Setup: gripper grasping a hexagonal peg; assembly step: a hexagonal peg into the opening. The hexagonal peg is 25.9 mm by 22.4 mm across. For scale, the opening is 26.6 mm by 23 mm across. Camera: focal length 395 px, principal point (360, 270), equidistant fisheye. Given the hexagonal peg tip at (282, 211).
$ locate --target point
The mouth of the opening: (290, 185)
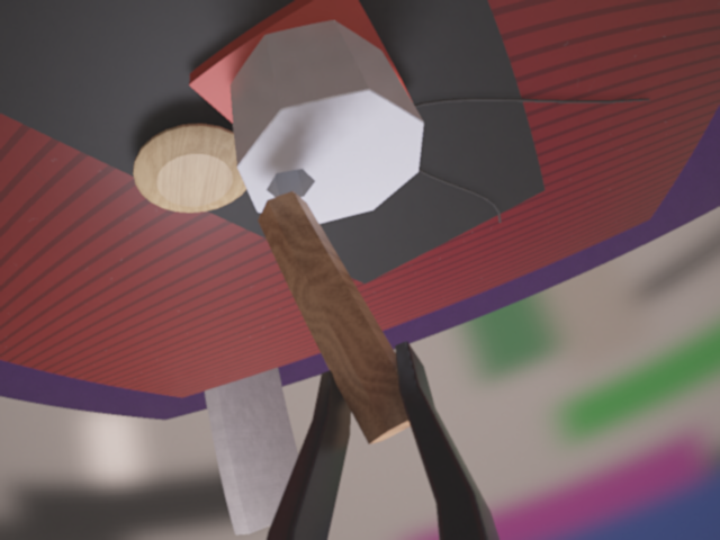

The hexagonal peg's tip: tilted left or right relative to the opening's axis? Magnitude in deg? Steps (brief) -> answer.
Tip at (282, 211)
50 mm back along its center line: (324, 291)
If it were straight, that would be at (302, 304)
The difference has a component of 24.1 px right
At about 2.36 px/mm, that's 24.1 / 2.36 = 10.2 mm
Its back end leans asin(10.2 / 50) = 12° that way, so its tip points left
Answer: Left, 12 deg
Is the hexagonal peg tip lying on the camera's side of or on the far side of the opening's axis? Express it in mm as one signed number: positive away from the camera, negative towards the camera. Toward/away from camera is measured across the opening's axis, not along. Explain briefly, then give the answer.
Tip at (282, 211), opening at (290, 185)
Gap along the axis ≈ 18.1 mm
Pushed straight in, it lands at (277, 183)
Its miss has a component of 4.7 px towards the camera
Scale that way ≈ 1.24 px/mm
Offset = 4.7 / 1.24 = 3.8 mm
Answer: -3.8
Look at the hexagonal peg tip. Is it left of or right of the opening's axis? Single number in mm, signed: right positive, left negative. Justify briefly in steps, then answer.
Tip at (282, 211), opening at (290, 185)
Gap along the axis ≈ 18.1 mm
Pushed straight in, it lands at (277, 183)
Its miss has a component of 13.2 px left
Scale that way ≈ 1.93 px/mm
Offset = 13.2 / 1.93 = 6.8 mm
Answer: -6.8
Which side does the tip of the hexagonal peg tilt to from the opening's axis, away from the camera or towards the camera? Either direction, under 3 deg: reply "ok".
Away
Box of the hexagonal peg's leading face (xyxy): [258, 192, 305, 229]
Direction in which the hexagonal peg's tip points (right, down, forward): [-0.46, -0.75, 0.47]
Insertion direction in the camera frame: [-0.27, -0.86, 0.43]
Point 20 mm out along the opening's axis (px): (297, 215)
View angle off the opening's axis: 50 deg
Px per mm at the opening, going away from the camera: 1.2
